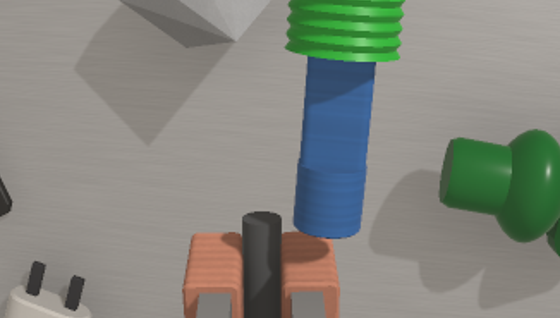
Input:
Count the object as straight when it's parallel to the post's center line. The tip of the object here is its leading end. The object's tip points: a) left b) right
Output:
a
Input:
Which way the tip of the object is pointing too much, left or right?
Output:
It points too much to the left.
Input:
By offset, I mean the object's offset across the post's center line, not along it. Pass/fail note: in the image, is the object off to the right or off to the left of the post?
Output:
Off to the right
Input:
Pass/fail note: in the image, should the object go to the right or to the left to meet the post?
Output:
To the left
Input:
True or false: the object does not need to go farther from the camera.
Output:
False
